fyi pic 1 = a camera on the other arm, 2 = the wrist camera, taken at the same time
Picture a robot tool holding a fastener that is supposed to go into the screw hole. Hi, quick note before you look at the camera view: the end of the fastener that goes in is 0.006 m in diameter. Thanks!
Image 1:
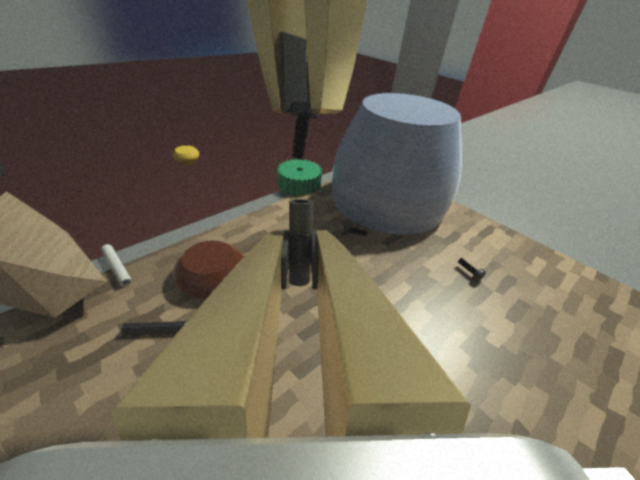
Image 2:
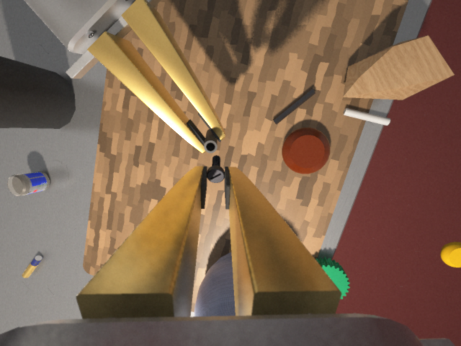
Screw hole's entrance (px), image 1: (300, 201)
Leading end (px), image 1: (297, 159)
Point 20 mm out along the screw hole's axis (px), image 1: (301, 152)
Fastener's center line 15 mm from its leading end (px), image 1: (302, 122)
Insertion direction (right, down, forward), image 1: [-0.04, 0.94, 0.34]
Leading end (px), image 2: (216, 158)
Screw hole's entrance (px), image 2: (210, 146)
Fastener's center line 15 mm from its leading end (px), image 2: (216, 170)
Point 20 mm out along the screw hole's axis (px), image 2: (209, 156)
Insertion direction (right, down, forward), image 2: [-0.05, -0.43, 0.90]
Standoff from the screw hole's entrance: 17.0 mm
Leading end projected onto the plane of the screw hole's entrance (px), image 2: (216, 150)
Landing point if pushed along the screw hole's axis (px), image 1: (296, 198)
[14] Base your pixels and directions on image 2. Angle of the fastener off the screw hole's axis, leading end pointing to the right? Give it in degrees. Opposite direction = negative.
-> 0
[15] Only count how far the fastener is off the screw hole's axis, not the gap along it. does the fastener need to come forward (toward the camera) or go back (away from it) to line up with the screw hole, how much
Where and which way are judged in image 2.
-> forward, 2.7 mm
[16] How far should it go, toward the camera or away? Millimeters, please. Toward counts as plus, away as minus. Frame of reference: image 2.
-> +2.7 mm
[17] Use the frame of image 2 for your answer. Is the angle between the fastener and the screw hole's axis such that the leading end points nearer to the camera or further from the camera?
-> Nearer
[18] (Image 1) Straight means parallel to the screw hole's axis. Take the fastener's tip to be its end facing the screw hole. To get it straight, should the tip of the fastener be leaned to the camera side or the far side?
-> Lean it 7° to the far side.
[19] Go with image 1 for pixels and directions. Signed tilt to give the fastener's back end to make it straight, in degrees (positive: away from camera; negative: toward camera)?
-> -7°
